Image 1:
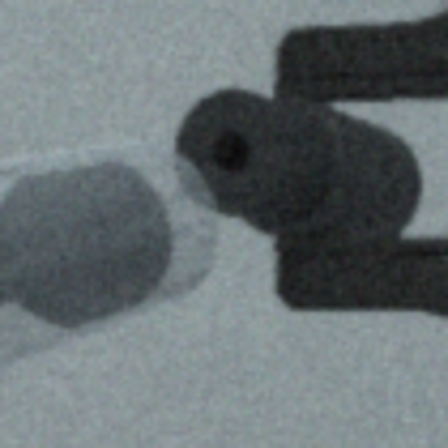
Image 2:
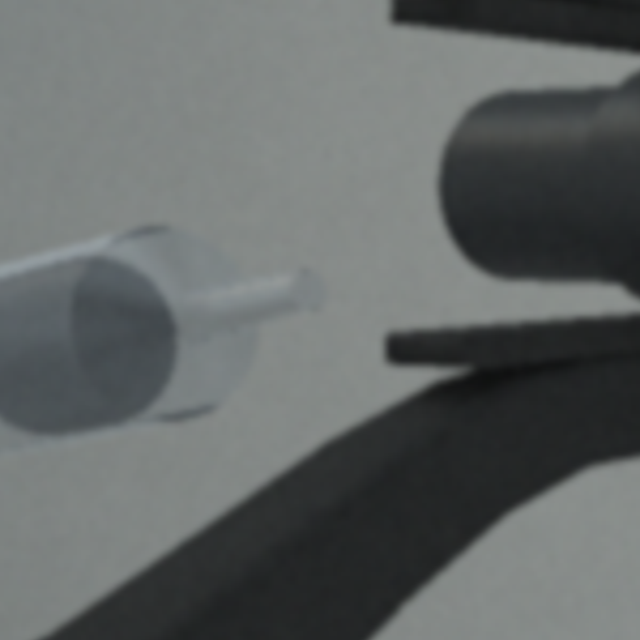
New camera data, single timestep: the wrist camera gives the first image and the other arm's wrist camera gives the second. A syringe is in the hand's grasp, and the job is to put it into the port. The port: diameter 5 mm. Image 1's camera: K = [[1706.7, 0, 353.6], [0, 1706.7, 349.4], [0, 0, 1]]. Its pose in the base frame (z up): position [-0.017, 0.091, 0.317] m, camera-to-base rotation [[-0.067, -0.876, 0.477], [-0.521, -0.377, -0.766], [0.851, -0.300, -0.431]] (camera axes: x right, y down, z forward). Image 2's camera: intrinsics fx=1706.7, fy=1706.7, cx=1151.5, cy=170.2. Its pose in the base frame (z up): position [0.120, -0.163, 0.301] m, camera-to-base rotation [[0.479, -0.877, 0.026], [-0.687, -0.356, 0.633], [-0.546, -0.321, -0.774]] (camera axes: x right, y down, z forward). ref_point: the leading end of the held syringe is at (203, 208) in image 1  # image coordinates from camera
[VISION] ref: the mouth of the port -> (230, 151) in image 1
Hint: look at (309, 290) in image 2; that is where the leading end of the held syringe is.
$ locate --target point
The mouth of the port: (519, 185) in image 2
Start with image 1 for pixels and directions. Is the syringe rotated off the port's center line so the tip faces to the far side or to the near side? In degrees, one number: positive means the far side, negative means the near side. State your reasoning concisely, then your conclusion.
Tip at (203, 208)
30 mm back along its center line: (80, 241)
If it were straight, that would be at (54, 180)
The difference has a component of 34.2 px to the near side
At about 9.72 px/mm, that's 34.2 / 9.72 = 3.5 mm
Its back end leans asin(3.5 / 30) = 7° that way, so its tip points to the far side
Final answer: 7

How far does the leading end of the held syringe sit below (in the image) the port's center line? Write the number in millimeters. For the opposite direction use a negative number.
6.8

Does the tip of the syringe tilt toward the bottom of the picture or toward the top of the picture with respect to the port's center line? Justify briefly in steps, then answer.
Tip at (203, 208)
30 mm back along its center line: (80, 241)
If it were straight, that would be at (54, 180)
The difference has a component of 54.1 px toward the bottom of the picture
At about 11.16 px/mm, that's 54.1 / 11.16 = 4.8 mm
Its back end leans asin(4.8 / 30) = 9° that way, so its tip points toward the top of the picture
Final answer: Up

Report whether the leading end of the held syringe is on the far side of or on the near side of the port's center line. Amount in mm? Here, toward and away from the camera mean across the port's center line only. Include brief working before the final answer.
Image 1: tip at (203, 208), port at (230, 151)
Image 2: tip at (309, 290), port at (519, 185)
Let g be the gap along the axis, d the offset away from image 1's camera, and s the offset downward in image 1
s ≈ 6.8 mm
In image 1 it looks 1.2 mm out along the axis: 0.44 g + 0.9 d - 0.03 s = 1.2
In image 2 it looks 15.8 mm out along the axis: 0.65 g - 0.74 d - 0.17 s = 15.8
Solving: g = 17.9 mm, d = -7.2 mm
Final answer: Near side, 7.2 mm
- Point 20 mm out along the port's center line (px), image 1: (149, 129)
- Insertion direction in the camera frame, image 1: [0.36, 0.01, 0.93]
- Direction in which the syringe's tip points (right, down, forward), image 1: [0.29, -0.18, 0.94]
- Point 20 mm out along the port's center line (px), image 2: (353, 186)
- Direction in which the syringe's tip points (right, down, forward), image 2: [0.89, -0.19, -0.41]
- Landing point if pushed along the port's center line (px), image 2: (460, 296)
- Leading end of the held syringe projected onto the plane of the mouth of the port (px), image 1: (271, 222)

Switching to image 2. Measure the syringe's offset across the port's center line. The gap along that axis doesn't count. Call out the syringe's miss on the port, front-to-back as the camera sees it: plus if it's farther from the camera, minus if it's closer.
-5.1 mm
